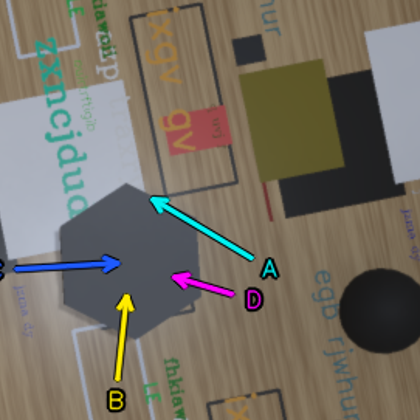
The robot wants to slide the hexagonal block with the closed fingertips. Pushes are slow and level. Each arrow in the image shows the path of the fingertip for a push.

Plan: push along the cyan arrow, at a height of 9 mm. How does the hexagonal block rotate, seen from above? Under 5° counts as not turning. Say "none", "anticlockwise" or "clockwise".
anticlockwise
